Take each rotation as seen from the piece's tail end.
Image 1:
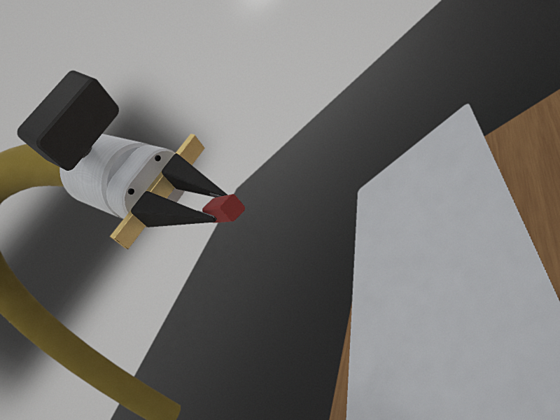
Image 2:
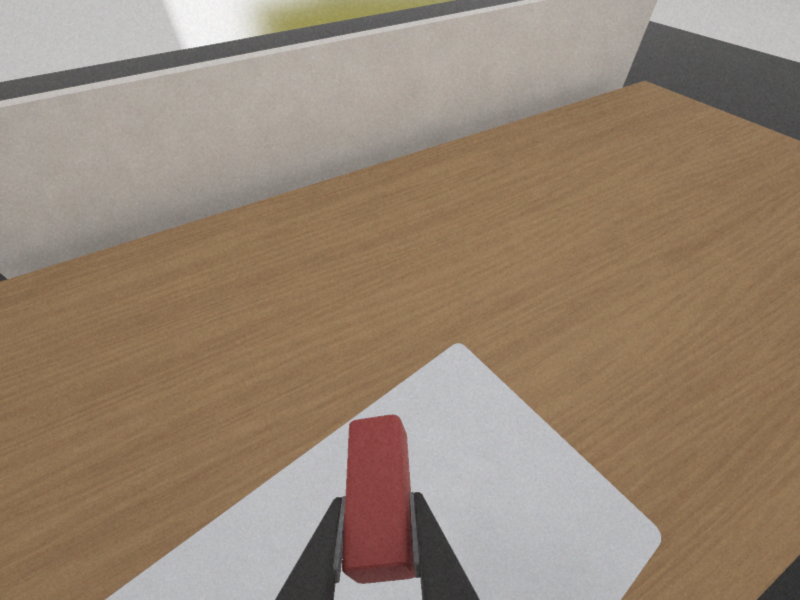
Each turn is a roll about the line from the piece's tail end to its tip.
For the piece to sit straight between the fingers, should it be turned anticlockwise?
no
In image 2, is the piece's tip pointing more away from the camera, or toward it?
away
